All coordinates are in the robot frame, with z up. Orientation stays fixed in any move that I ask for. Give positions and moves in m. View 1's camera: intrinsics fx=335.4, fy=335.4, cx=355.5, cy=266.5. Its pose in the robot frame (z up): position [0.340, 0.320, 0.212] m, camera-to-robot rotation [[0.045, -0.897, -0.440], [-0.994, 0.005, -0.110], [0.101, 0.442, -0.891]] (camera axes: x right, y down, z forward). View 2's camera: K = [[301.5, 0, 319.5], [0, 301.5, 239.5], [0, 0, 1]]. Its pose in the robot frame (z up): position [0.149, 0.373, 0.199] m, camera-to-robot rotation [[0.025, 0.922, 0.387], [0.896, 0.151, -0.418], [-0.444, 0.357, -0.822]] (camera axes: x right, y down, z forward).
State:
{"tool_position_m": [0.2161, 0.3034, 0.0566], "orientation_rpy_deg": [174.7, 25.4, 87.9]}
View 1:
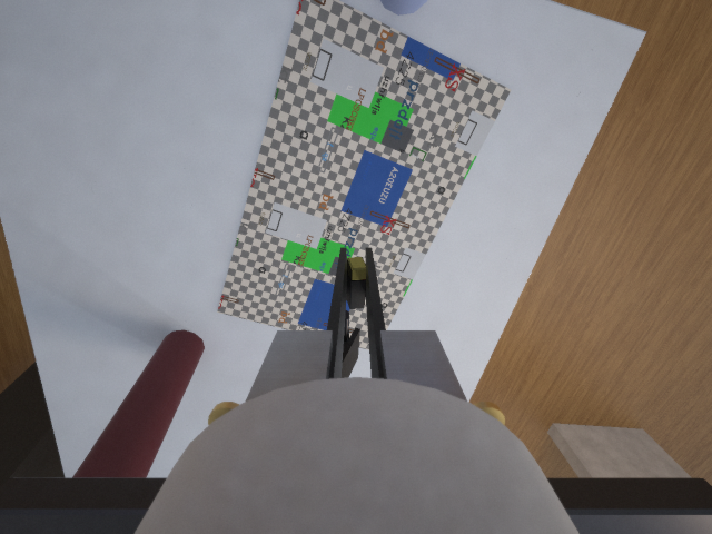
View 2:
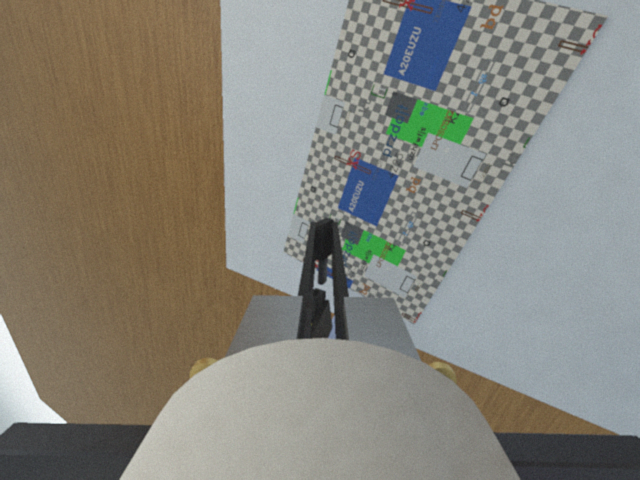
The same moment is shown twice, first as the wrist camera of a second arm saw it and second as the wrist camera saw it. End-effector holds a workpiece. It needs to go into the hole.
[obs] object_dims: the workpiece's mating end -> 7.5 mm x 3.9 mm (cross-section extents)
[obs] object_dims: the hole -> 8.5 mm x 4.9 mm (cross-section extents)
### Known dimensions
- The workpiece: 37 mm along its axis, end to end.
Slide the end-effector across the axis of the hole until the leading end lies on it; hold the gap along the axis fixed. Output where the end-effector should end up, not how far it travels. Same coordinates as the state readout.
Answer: [0.2161, 0.2991, 0.0563]
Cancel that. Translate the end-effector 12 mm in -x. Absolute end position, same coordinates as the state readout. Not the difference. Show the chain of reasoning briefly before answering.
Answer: Now at [0.2161, 0.3034, 0.0566]
Move by [-0.0120, 0.0000, 0.0000]
x: 0.2161 - 0.0120 = 0.2041
y: 0.3034 + 0.0000 = 0.3034
z: 0.0566 + 0.0000 = 0.0566
Answer: [0.2041, 0.3034, 0.0566]
